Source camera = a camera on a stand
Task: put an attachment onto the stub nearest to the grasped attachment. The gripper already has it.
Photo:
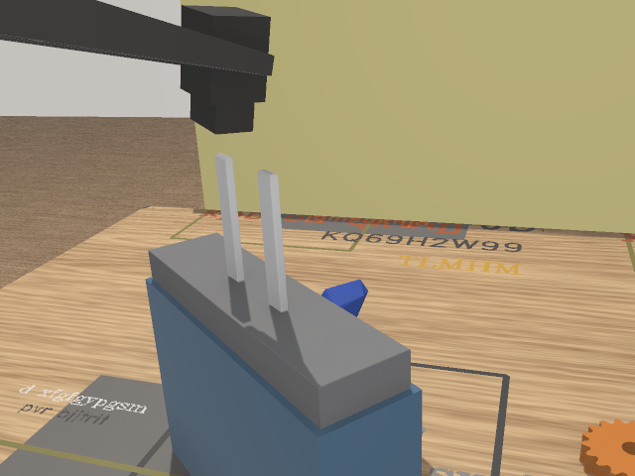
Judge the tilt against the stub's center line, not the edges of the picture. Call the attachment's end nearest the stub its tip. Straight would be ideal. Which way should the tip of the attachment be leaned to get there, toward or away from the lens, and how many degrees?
Toward the lens, 5.1°
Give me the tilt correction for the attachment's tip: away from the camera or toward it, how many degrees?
Toward the camera, 5.1°
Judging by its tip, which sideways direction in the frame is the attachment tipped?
Left
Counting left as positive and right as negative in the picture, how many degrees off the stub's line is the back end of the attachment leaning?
-7.9°
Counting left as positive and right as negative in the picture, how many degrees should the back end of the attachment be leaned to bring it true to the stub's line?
7.9°
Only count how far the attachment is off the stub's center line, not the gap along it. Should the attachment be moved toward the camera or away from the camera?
away from the camera
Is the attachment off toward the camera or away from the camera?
toward the camera
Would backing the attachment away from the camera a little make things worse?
No
